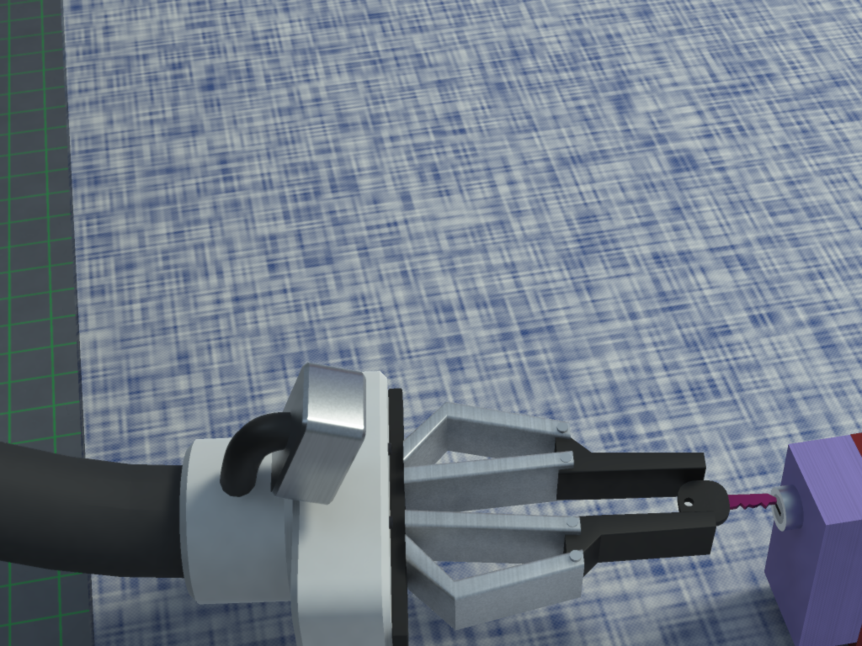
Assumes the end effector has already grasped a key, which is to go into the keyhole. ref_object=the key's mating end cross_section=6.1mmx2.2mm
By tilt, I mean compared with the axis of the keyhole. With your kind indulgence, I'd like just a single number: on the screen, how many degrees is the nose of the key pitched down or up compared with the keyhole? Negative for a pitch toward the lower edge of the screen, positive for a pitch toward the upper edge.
-6.8°

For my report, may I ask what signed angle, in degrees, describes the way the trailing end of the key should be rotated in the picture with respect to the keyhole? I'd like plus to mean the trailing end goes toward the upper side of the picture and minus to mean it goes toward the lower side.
-6.8°

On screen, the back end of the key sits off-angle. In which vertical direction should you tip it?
Down

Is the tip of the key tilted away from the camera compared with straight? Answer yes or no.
no

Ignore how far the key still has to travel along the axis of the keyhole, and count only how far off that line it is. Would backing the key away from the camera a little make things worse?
No

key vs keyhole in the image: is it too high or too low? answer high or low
high

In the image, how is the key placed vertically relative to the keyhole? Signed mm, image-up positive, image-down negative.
+3.3 mm
